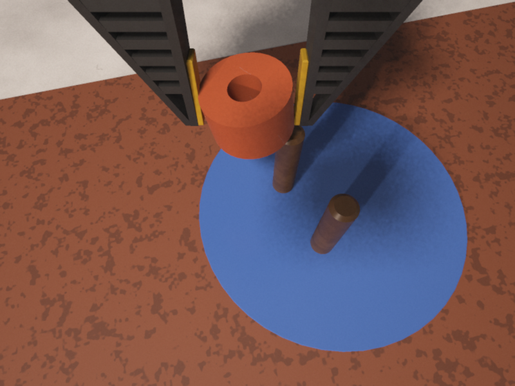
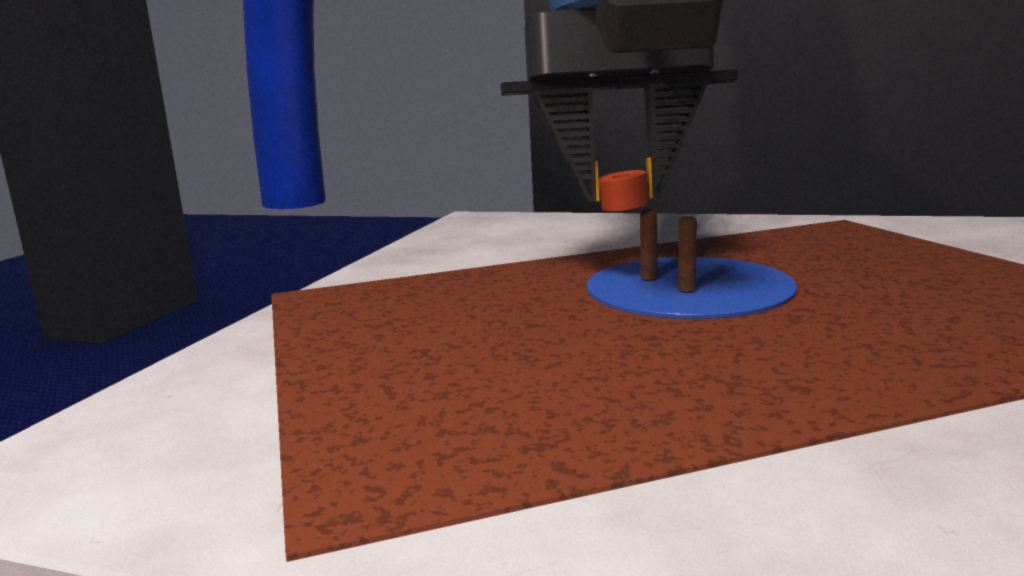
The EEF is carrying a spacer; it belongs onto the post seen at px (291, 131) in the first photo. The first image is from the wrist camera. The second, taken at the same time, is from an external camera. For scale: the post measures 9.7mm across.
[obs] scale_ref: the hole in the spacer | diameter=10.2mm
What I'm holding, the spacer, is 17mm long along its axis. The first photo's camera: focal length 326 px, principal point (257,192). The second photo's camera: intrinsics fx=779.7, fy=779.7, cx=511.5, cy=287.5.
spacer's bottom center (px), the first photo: (253,124)
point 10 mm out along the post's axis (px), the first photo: (294,112)
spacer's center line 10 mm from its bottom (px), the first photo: (248,104)
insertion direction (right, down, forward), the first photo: [0.00, 0.42, 0.91]
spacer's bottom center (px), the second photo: (625,205)
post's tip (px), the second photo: (648,210)
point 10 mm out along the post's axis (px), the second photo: (648,192)
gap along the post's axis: 4 mm
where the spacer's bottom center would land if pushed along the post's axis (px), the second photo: (625,211)
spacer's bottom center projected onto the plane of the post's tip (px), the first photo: (253,130)

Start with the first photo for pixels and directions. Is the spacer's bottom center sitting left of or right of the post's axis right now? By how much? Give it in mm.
13 mm left

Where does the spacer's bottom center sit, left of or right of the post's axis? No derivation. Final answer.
left

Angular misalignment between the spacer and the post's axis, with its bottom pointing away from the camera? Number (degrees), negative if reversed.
1

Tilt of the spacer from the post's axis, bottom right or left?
right

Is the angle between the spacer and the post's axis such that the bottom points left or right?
right

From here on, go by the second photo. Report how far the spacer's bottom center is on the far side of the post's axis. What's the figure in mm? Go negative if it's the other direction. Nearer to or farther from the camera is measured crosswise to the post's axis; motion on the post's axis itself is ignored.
-2

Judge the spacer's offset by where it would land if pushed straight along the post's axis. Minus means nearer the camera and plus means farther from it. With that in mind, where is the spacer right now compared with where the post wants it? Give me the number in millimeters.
-2 mm
